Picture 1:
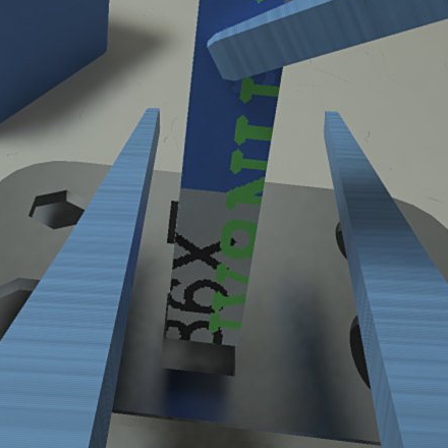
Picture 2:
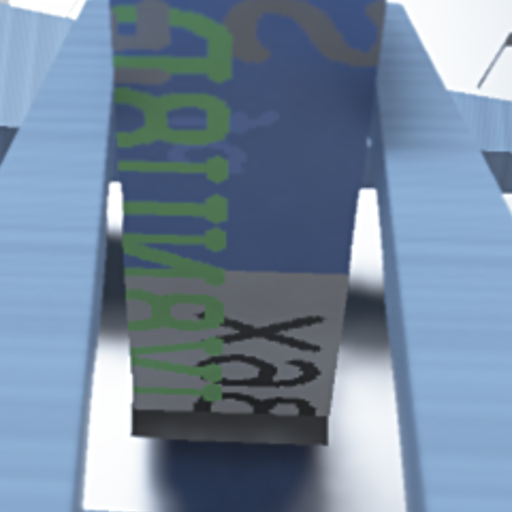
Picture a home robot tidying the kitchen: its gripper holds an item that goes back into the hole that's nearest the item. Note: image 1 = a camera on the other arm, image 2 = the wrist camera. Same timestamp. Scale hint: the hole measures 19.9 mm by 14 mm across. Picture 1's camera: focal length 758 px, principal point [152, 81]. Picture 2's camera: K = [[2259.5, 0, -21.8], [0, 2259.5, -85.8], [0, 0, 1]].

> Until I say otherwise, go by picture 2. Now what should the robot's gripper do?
It's lined up and straight, so push it straight in.
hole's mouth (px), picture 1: [199, 332]
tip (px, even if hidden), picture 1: [202, 307]
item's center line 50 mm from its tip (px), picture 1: [232, 77]
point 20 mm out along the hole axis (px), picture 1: [210, 252]
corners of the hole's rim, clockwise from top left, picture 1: [167, 293], [234, 300], [235, 376], [160, 367]
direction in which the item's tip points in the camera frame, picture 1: [-0.07, 0.89, 0.45]
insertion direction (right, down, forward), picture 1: [-0.07, 0.89, 0.45]
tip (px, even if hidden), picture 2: [231, 352]
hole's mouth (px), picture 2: [229, 375]
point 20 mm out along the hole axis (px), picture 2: [232, 296]
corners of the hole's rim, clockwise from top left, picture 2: [133, 309], [326, 315], [328, 445], [129, 437]
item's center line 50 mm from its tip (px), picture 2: [240, 113]
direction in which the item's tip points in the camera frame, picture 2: [0.08, 0.55, 0.83]
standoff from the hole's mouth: 6 mm
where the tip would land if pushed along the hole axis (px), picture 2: [230, 375]
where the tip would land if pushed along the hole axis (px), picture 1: [199, 331]
